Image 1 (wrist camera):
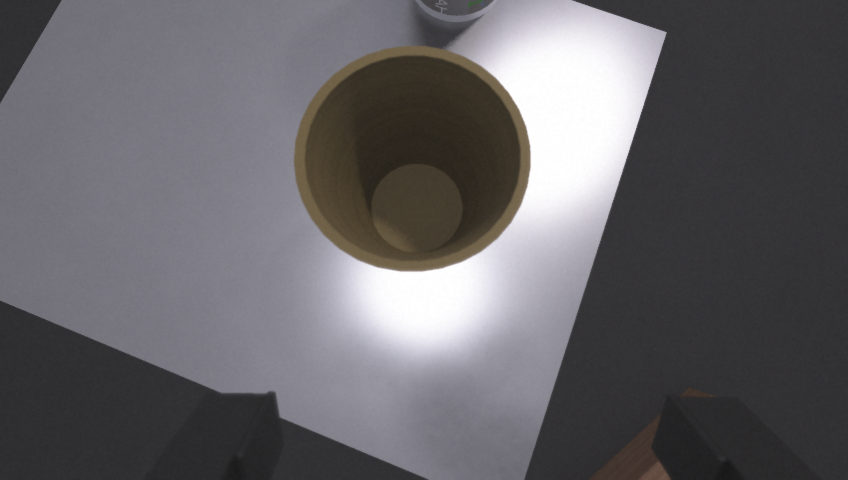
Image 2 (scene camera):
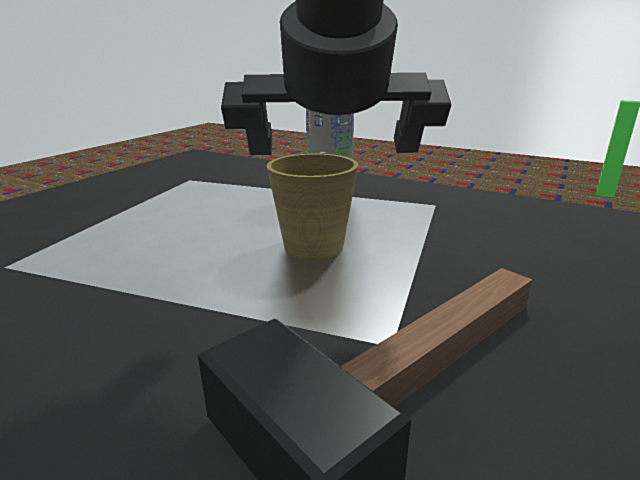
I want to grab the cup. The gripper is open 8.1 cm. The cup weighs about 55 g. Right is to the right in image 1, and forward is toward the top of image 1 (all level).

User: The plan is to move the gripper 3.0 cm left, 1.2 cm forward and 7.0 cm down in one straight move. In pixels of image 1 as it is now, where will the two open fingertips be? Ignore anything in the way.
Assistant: [273, 331] and [474, 332]

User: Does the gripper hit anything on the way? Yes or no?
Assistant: No
